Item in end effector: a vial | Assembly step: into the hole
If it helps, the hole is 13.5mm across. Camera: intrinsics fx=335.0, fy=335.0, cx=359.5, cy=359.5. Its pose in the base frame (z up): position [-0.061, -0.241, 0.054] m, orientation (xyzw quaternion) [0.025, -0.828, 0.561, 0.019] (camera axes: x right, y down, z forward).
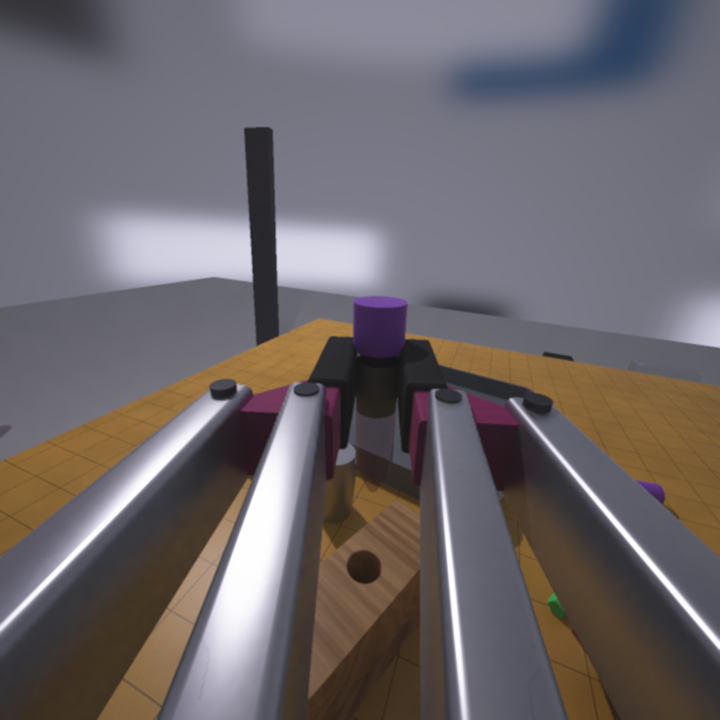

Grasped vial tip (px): (372, 489)
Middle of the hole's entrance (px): (364, 566)
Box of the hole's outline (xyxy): [347, 550, 381, 583]
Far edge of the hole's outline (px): (365, 550)
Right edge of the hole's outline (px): (381, 568)
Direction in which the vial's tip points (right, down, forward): [-0.02, 0.93, 0.37]
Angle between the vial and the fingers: 90°
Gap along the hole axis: 43.3 mm
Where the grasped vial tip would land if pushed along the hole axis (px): (363, 580)
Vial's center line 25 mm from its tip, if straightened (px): (378, 422)
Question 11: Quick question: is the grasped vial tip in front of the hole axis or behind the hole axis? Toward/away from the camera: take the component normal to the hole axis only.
In front
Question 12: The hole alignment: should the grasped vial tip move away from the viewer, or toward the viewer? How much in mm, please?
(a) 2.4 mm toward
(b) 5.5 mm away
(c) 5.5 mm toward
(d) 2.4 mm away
b
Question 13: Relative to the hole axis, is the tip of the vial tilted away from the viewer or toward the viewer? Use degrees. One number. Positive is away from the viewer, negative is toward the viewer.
0
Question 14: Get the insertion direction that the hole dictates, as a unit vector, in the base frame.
[0.00, 0.00, -1.00]
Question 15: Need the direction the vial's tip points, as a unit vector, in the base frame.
[-0.04, 0.00, -1.00]
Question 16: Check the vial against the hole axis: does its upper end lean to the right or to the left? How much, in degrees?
Left, 2°
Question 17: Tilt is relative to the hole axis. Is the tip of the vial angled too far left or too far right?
Too far right
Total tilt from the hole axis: 2°
